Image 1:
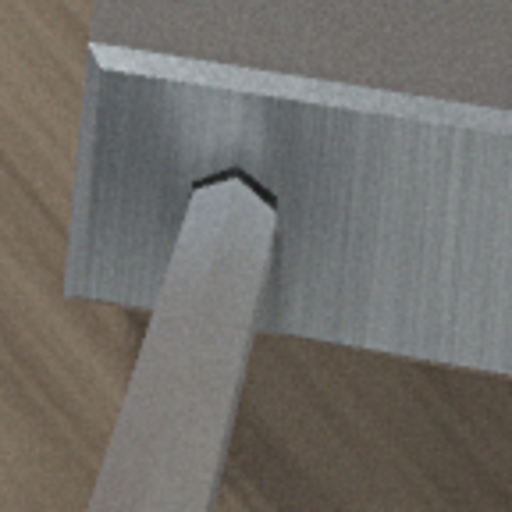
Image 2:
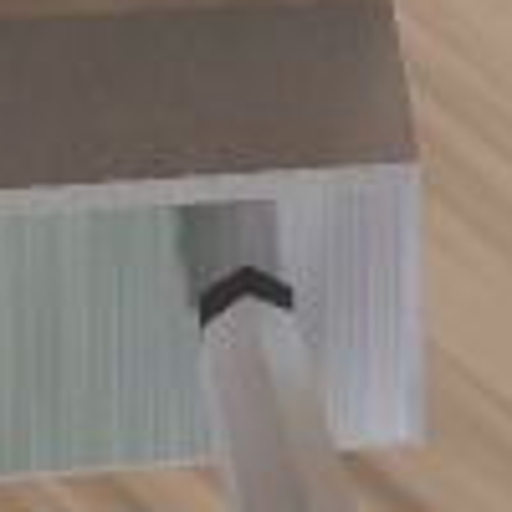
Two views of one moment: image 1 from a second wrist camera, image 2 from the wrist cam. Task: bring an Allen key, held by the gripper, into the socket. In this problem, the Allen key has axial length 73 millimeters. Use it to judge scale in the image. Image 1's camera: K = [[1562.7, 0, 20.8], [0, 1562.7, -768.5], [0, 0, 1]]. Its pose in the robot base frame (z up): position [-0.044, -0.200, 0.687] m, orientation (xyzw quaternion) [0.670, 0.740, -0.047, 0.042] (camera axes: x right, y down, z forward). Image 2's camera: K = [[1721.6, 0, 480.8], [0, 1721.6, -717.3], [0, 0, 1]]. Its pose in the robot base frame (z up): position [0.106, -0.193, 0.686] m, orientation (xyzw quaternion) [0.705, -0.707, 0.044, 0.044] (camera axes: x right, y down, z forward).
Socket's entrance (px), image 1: (232, 214)
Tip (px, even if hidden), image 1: (233, 222)
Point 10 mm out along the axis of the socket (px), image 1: (233, 298)
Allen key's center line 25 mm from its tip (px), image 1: (168, 452)
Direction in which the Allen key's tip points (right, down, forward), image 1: [0.29, 0.03, 0.96]
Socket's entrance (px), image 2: (246, 318)
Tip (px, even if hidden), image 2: (246, 343)
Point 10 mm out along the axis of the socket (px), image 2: (244, 409)
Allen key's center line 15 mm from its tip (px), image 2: (285, 485)
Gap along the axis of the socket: 2 mm
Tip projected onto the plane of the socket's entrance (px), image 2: (246, 326)
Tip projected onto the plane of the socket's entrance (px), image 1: (233, 207)

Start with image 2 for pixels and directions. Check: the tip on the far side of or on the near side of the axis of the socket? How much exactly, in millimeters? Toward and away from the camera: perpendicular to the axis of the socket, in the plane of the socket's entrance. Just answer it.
Far side, 1 mm

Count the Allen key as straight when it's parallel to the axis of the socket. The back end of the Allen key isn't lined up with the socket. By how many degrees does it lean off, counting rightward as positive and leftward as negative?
+10°

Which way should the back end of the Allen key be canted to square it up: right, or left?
It should be canted left.

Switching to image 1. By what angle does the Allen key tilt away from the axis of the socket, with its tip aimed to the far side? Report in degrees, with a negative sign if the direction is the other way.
1
